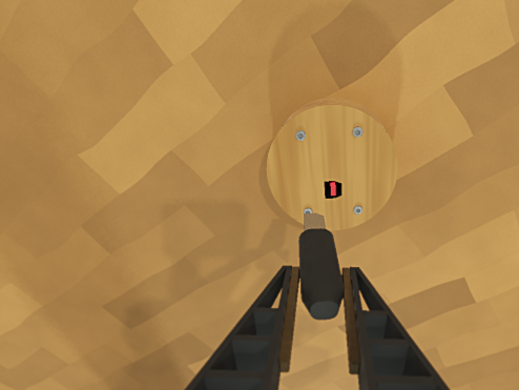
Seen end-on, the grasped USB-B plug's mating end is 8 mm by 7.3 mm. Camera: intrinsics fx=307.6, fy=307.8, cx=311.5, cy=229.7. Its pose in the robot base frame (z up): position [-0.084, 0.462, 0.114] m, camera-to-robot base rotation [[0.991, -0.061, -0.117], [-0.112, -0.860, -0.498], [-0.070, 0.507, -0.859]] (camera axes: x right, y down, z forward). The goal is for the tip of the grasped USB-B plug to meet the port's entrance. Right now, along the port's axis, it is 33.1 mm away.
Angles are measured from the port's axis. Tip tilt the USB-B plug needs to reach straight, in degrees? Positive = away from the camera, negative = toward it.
+4°

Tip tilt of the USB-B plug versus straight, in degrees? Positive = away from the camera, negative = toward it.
-4°

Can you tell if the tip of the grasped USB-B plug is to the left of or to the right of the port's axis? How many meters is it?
0.0069 m left

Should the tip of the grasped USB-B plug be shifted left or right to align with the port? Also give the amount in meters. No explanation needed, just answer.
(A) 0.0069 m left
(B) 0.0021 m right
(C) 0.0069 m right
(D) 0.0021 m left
C

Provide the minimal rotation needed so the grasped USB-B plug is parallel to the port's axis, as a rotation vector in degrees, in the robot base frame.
[-5, -7, 0]

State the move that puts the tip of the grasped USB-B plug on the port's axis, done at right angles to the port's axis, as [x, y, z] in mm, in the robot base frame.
[6.7, -1.8, 0.0]

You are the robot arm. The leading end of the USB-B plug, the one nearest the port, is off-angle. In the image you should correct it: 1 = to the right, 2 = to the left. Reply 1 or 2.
1

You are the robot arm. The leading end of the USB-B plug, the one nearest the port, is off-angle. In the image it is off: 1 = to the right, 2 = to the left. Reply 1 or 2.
2

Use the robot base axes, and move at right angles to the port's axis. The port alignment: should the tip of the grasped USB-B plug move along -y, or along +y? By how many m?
0.0018 m -y

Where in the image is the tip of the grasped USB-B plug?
[313, 221]

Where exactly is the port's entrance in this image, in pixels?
[333, 189]

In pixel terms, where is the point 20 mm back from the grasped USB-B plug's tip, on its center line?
[317, 256]

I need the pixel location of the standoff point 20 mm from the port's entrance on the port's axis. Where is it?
[332, 209]

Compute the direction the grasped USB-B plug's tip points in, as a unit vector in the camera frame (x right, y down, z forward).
[-0.06, -0.57, 0.82]

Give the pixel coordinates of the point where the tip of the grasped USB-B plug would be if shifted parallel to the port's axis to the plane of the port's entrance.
[318, 187]

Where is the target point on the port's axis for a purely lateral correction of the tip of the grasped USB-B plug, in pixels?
[332, 225]
